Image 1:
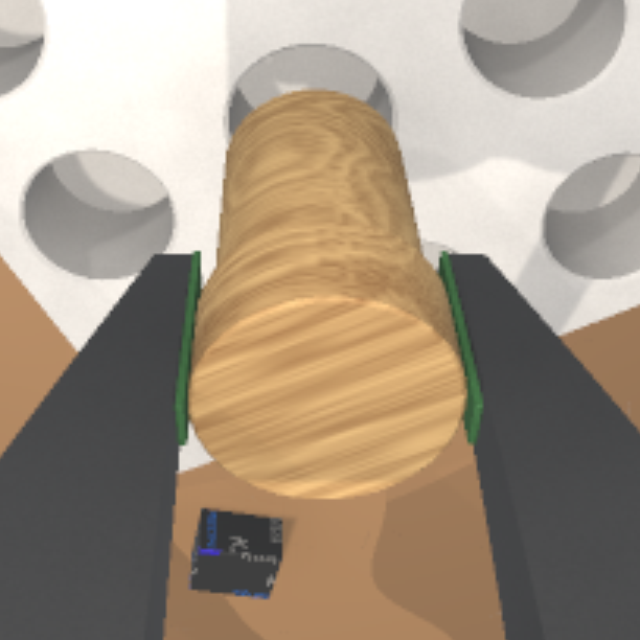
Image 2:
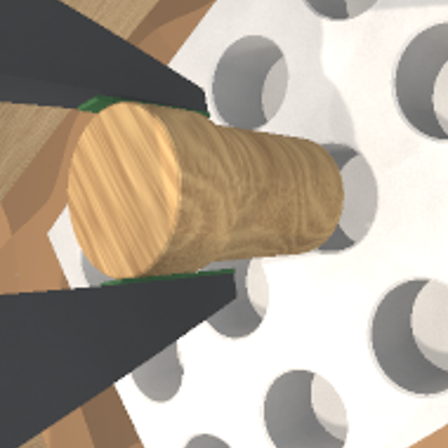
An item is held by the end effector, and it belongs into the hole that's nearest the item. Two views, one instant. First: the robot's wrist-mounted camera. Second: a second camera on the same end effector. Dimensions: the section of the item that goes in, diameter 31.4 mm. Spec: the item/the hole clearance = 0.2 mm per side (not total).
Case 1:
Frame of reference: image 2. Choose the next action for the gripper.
It's lined up and straight, so guide it straight in.
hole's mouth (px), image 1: (310, 124)
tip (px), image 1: (313, 169)
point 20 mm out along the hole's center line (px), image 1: (314, 176)
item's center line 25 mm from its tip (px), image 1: (318, 249)
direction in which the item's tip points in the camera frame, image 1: [0.00, -0.62, 0.79]
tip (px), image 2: (293, 195)
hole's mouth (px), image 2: (328, 197)
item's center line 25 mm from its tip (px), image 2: (233, 193)
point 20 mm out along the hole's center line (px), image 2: (288, 195)
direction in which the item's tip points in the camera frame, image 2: [0.70, 0.00, 0.71]
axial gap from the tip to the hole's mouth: 17.4 mm
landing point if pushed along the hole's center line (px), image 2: (328, 197)
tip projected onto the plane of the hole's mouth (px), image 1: (310, 124)
